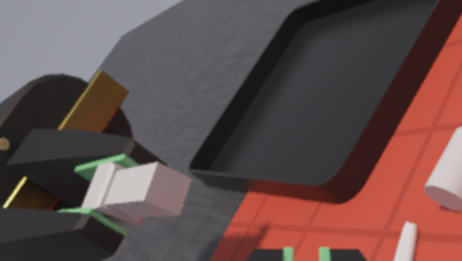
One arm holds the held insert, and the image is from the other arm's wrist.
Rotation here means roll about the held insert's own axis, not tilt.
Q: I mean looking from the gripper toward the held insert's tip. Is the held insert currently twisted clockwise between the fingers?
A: Yes
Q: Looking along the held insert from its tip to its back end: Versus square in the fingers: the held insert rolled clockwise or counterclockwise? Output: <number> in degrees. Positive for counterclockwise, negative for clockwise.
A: +11
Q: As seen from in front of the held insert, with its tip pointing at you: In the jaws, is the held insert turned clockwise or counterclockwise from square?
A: Counterclockwise
